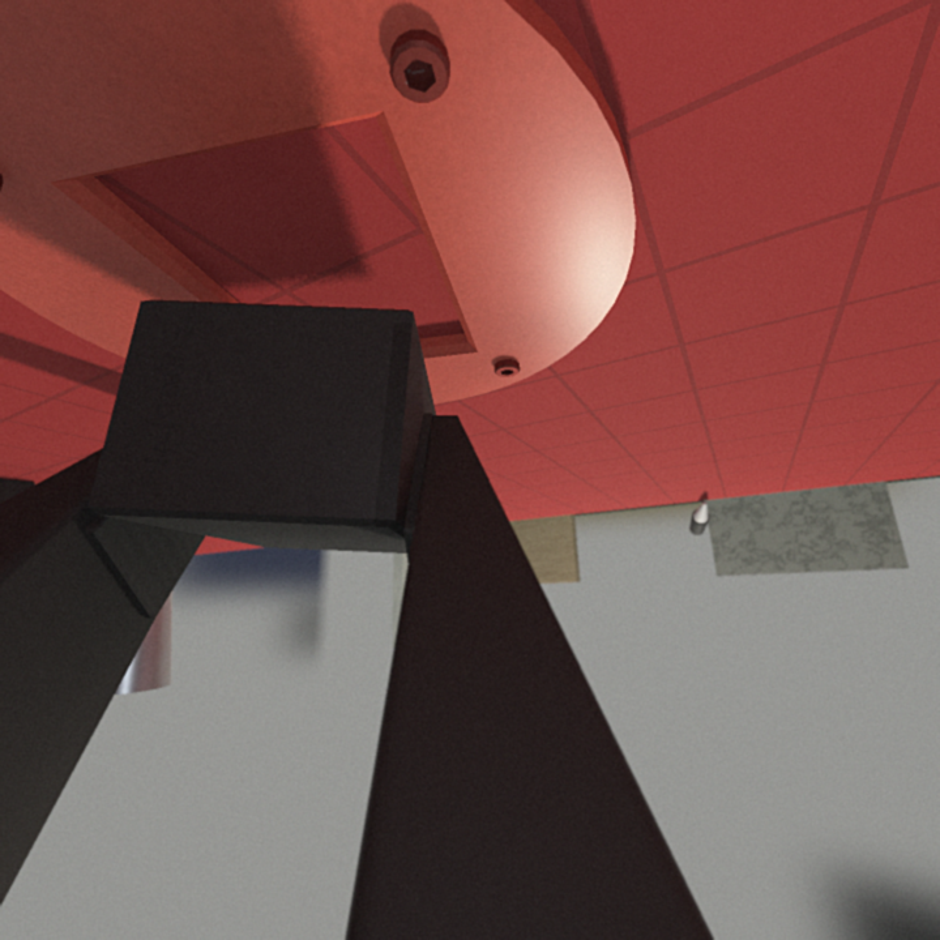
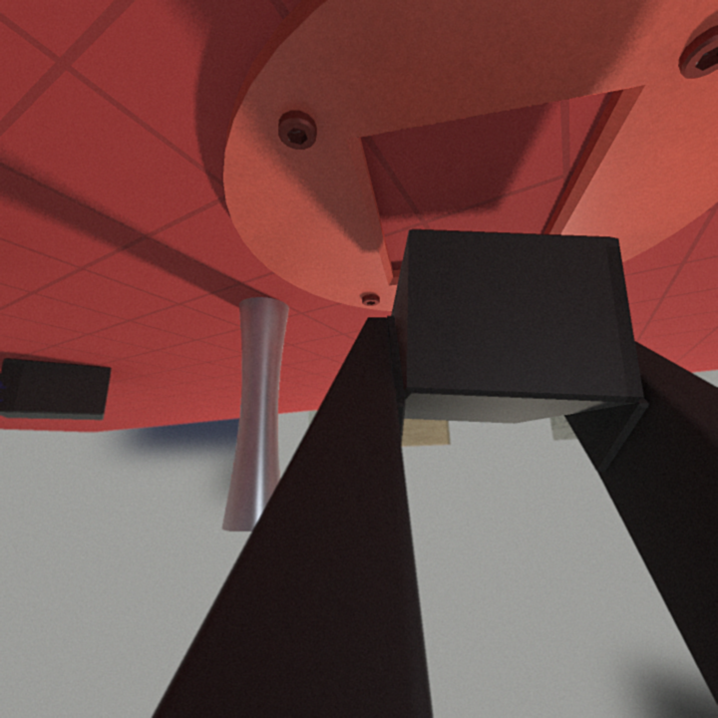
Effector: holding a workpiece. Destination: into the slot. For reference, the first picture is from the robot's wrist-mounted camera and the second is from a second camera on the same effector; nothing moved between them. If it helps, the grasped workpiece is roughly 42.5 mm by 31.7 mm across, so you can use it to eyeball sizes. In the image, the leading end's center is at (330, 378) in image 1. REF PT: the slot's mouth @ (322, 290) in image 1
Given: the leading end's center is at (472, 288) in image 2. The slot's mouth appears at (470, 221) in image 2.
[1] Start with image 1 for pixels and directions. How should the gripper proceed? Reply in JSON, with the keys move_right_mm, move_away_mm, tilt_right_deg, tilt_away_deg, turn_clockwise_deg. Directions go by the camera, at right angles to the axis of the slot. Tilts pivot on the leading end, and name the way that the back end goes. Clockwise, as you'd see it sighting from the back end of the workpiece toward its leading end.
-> {"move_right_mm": -2.1, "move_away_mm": -4.5, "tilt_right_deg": 4, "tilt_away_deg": -2, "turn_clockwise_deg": -11}
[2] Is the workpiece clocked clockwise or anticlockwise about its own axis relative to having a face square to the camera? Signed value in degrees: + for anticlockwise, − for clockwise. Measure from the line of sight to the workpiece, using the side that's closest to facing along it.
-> 19
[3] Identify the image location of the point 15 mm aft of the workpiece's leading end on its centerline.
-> (318, 469)
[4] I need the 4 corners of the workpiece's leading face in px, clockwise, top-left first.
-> (152, 299), (408, 309), (436, 424), (285, 418)
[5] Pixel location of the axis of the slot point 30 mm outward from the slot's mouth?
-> (309, 477)
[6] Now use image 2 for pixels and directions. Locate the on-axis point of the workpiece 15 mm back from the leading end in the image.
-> (475, 358)
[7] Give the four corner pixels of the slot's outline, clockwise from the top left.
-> (358, 145), (626, 97), (536, 267), (393, 282)
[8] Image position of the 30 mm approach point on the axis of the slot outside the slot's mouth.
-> (488, 364)
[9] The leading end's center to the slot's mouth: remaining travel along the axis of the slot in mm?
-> 12.6 mm
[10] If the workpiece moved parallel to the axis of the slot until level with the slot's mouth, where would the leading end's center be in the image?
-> (466, 235)
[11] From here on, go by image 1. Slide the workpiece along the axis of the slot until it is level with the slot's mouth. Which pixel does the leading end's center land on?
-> (334, 308)
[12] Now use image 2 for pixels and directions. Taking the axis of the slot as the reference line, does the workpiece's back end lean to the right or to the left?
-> left
